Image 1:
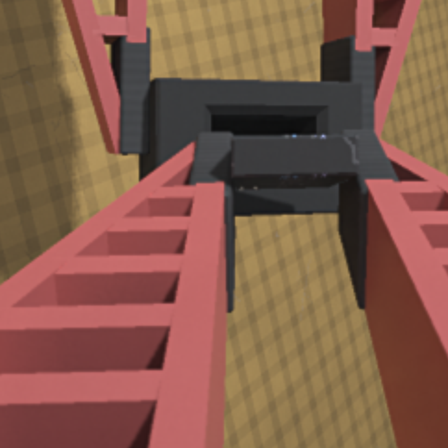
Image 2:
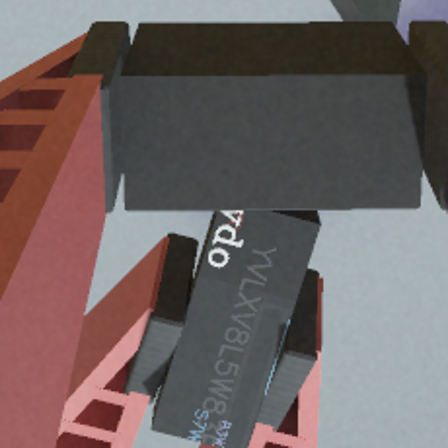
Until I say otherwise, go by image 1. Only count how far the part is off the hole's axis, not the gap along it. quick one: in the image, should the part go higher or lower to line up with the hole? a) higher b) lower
a

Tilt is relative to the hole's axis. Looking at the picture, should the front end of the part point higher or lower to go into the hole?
higher

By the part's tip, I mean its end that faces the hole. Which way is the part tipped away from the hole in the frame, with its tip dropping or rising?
dropping

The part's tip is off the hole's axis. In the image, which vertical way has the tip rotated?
Down

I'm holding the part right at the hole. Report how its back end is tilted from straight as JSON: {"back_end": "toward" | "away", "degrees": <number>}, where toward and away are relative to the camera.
{"back_end": "toward", "degrees": 16.4}

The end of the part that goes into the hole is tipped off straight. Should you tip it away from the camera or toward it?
toward

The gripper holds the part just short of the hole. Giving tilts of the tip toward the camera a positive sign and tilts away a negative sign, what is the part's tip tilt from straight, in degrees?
-16.4°
